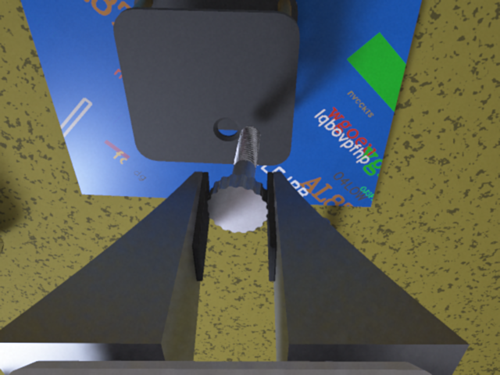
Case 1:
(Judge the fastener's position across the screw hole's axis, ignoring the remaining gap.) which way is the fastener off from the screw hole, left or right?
right

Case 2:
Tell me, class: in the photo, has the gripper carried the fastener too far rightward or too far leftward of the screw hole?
It has carried it too far rightward.

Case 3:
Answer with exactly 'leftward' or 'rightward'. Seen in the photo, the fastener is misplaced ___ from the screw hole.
rightward

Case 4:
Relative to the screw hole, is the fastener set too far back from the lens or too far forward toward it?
Too far forward toward the lens, 3.1 mm.

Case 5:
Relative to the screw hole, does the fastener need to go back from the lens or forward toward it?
Back from the lens, 3.1 mm.

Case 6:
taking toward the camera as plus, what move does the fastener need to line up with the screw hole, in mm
-3.1 mm

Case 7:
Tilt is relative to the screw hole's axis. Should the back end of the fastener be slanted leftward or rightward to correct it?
It should be slanted rightward.

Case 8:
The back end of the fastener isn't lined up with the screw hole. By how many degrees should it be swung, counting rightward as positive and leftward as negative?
+2°

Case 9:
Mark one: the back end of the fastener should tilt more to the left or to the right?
right
